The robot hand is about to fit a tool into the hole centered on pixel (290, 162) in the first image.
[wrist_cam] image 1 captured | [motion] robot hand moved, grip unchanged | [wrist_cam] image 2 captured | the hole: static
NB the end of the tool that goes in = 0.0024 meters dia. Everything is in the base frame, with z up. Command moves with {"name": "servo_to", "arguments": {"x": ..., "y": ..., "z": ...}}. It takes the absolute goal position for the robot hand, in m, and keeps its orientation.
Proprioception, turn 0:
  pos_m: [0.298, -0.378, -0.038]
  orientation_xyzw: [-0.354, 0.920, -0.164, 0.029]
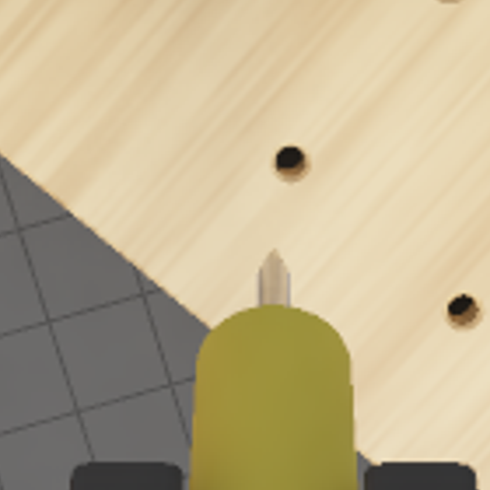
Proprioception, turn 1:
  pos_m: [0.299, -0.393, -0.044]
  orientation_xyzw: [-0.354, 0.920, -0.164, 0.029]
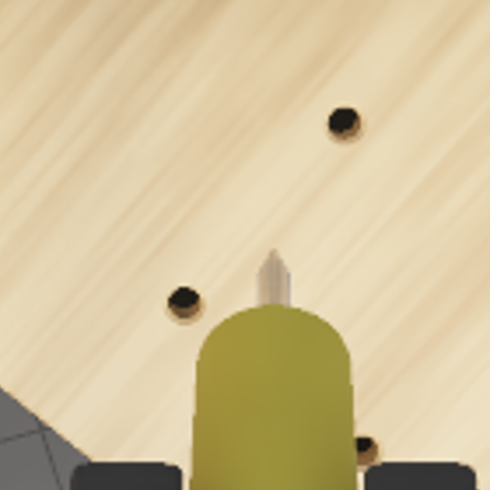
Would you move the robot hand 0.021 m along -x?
{"name": "servo_to", "arguments": {"x": 0.278, "y": -0.393, "z": -0.044}}
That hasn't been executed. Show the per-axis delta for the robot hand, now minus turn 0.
[0.001, -0.015, -0.006]
